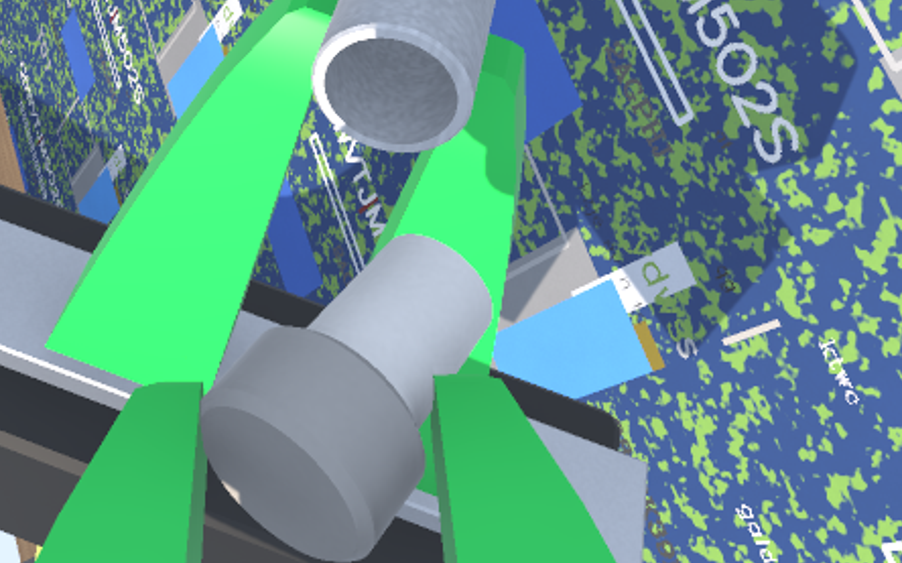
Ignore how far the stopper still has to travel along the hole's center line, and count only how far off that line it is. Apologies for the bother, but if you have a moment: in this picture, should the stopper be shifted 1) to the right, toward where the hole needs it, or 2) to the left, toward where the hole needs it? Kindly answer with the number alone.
2

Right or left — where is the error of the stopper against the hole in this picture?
Right

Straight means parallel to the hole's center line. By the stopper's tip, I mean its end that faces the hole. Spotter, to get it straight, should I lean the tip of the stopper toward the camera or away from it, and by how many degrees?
Away from the camera, 3°

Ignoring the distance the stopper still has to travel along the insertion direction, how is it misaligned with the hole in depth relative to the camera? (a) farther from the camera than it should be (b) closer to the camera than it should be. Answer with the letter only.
a

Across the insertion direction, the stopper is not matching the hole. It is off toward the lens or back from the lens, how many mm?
Back from the lens, 11 mm.

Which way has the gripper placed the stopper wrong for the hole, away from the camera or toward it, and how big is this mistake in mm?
Away from the camera, 11 mm.

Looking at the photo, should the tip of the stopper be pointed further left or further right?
It should be pointed further left.

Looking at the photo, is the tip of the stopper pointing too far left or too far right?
It's pointing too far right.

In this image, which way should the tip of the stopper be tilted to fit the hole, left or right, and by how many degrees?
Left, 21 degrees
